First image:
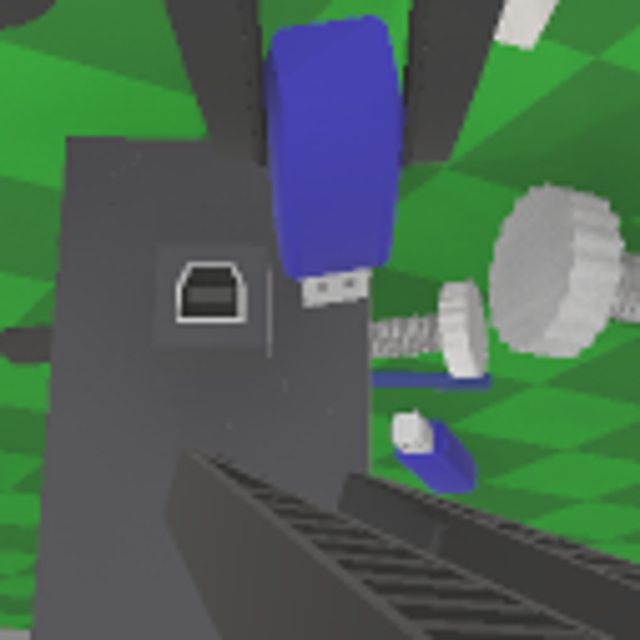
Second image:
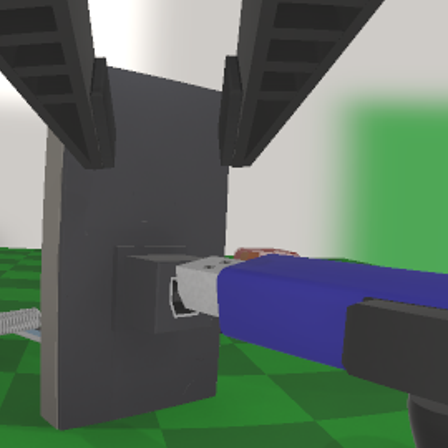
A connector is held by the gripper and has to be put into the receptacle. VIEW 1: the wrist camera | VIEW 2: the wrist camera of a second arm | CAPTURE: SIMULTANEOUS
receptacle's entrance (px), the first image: (210, 292)
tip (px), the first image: (331, 276)
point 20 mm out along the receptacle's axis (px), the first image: (198, 233)
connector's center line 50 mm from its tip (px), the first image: (334, 66)
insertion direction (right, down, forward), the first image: [-0.03, 0.31, 0.95]
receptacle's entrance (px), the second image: (187, 296)
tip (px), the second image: (195, 282)
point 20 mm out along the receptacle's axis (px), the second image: (253, 312)
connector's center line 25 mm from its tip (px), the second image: (318, 307)
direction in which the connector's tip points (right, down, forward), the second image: [-0.60, -0.04, 0.80]
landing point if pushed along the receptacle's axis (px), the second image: (121, 266)
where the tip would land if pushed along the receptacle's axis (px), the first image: (331, 340)

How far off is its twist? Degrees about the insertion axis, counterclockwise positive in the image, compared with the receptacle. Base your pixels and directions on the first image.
+10

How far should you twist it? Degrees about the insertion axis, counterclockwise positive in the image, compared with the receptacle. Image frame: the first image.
-10

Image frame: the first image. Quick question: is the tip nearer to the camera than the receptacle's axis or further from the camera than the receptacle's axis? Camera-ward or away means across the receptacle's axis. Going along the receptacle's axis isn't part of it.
nearer

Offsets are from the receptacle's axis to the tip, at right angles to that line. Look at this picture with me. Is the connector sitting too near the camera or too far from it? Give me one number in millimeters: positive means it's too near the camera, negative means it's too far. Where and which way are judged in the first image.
+9 mm

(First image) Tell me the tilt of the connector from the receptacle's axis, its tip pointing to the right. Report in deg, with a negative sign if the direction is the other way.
0

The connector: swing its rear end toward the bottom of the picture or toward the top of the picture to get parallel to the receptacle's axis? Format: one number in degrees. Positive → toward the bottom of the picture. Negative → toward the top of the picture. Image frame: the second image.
0

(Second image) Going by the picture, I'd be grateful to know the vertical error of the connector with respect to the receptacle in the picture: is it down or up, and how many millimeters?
Up, 3 mm

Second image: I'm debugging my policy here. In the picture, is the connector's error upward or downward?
Upward
